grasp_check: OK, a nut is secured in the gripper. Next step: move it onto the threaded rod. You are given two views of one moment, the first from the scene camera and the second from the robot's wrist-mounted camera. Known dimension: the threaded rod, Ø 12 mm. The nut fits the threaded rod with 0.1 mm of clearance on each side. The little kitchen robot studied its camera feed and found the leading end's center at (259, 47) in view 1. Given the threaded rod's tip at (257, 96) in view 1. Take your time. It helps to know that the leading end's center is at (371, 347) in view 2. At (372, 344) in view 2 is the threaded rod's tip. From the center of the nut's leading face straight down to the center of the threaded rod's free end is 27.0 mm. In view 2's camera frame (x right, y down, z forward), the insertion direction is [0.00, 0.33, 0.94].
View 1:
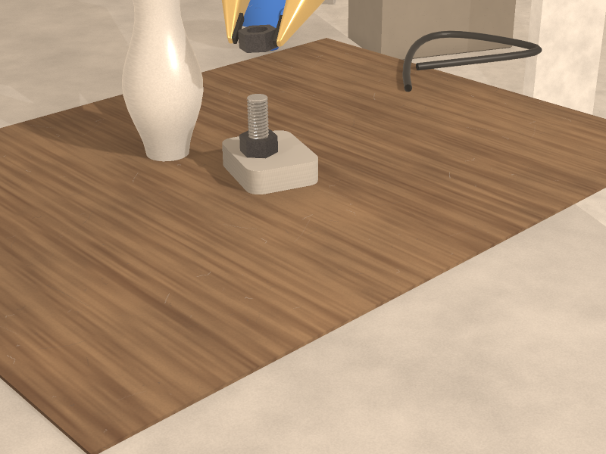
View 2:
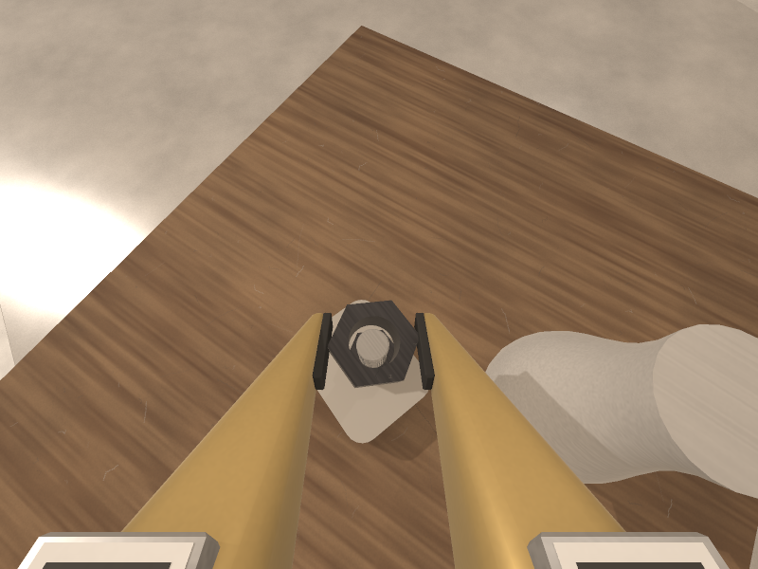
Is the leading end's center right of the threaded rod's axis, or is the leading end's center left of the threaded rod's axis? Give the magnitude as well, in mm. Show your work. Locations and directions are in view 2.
Leading end at (371, 347), threaded rod at (372, 344)
Gap along the axis ≈ 27.0 mm
Pushed straight on, it lands at (372, 359)
Its miss has a component of 0.7 px left
Scale that way ≈ 2.84 px/mm
Offset = 0.7 / 2.84 = 0.2 mm
=> 0.2 mm left

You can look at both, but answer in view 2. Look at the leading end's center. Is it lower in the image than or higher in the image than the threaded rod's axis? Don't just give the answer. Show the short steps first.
Leading end at (371, 347), threaded rod at (372, 344)
Gap along the axis ≈ 27.0 mm
Pushed straight on, it lands at (372, 359)
Its miss has a component of 15.0 px down in the image
Scale that way ≈ 2.88 px/mm
Offset = 15.0 / 2.88 = 5.2 mm
=> lower

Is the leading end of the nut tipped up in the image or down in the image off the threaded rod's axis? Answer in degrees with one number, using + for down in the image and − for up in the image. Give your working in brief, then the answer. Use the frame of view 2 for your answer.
Leading end at (371, 347)
10 mm back along its center line: (374, 341)
If it were straight, that would be at (371, 341)
The difference has a component of 0.0 px down in the image
At about 4.24 px/mm, that's 0.0 / 4.24 = 0.0 mm
Its back end leans asin(0.0 / 10) = 0° that way
=> 0

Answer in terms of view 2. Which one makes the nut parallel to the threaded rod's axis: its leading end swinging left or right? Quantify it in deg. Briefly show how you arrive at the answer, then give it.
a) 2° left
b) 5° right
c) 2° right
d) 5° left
Leading end at (371, 347)
10 mm back along its center line: (374, 341)
If it were straight, that would be at (371, 341)
The difference has a component of 3.2 px right
At about 4.23 px/mm, that's 3.2 / 4.23 = 0.8 mm
Its back end leans asin(0.8 / 10) = 5° that way, so its leading end points left
=> b
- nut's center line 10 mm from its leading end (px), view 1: (257, 30)
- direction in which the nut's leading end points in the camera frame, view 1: [0.08, 0.90, 0.43]
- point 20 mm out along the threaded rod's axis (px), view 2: (372, 333)
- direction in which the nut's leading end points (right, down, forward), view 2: [-0.07, 0.33, 0.94]
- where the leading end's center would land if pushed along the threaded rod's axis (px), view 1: (260, 94)
